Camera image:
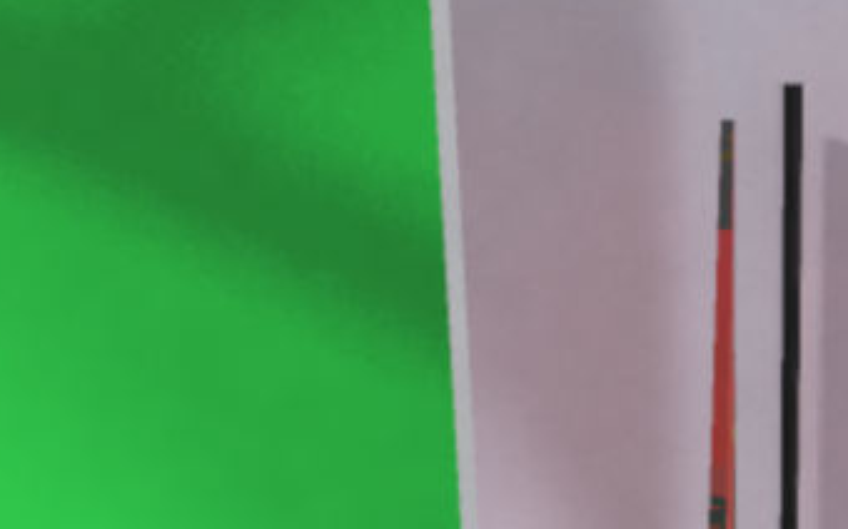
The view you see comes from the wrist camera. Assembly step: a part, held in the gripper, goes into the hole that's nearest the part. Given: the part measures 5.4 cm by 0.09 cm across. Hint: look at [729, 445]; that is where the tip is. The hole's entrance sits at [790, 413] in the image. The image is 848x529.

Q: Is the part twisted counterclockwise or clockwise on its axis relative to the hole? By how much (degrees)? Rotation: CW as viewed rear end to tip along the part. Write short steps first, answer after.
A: Across its tip, its midline runs from [723, 445] to [735, 445]
Matched to the hole, that would run from [723, 445] to [735, 445]
So it's rolled about 0°
Final answer: 0°
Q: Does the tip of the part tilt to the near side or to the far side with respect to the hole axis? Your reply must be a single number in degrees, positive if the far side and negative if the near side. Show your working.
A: If it were straight, the part would be seen about 39° from end-on
It's seen about 39° from end-on
Its rear end leans 39 - 39 = 0°
Final answer: 0
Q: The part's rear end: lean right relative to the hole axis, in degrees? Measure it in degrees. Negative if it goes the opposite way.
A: 0
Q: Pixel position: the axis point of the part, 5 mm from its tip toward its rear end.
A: [728, 492]
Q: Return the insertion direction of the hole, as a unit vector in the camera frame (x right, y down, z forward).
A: [0.00, -0.38, 0.93]
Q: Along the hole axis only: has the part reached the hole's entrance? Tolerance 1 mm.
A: no
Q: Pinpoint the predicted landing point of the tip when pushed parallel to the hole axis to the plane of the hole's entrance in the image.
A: [729, 413]
